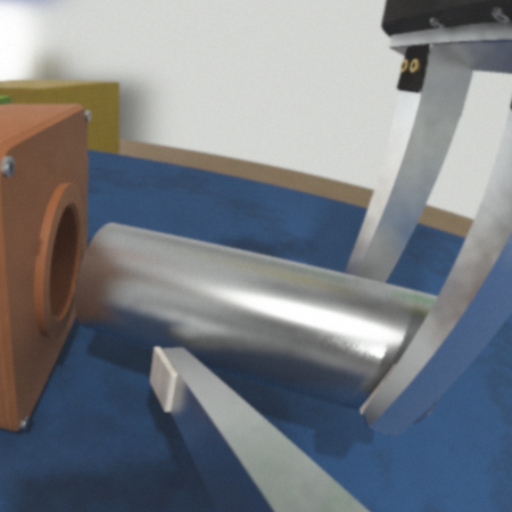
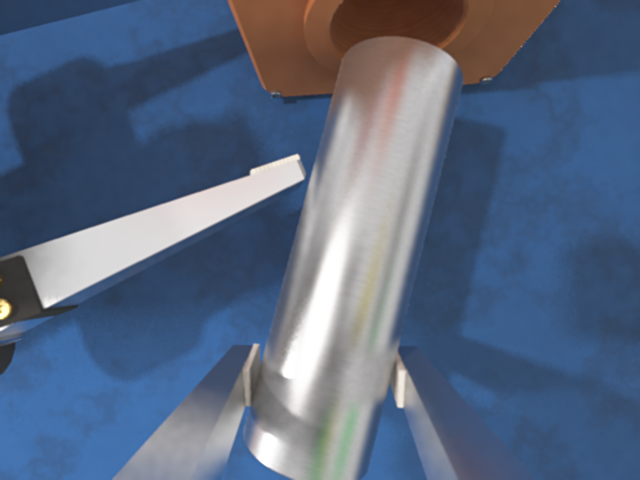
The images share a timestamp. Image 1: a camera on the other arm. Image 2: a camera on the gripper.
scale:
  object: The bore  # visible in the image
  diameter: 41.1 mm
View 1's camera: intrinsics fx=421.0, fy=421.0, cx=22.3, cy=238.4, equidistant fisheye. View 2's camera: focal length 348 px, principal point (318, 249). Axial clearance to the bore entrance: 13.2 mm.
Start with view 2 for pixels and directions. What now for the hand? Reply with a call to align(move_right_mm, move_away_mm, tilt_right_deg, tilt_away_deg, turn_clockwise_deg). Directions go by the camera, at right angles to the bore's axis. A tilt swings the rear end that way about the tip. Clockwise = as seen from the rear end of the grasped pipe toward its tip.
align(-0.7, -5.5, 17, 5, 0)

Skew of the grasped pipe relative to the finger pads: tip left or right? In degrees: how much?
right, 15°
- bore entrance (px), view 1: (66, 261)
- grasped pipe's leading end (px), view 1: (102, 276)
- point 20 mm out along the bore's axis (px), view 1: (120, 268)
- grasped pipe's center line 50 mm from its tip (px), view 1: (235, 311)
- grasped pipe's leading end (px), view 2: (399, 79)
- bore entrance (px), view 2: (394, 30)
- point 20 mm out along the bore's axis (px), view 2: (397, 91)
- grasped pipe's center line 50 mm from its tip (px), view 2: (362, 224)
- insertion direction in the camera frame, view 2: [-0.05, -1.00, 0.05]
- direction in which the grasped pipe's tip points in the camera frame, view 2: [0.25, -0.97, 0.05]
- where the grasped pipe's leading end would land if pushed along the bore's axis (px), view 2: (397, 40)
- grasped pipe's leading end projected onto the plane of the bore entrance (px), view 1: (68, 272)

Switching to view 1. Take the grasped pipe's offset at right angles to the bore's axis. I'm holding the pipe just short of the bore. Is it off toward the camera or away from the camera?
It's off away from the camera.

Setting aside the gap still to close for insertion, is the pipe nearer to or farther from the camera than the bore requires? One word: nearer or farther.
farther

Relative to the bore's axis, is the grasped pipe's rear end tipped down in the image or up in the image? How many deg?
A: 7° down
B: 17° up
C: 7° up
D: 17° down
A

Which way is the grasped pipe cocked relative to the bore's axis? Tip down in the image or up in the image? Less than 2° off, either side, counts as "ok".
up
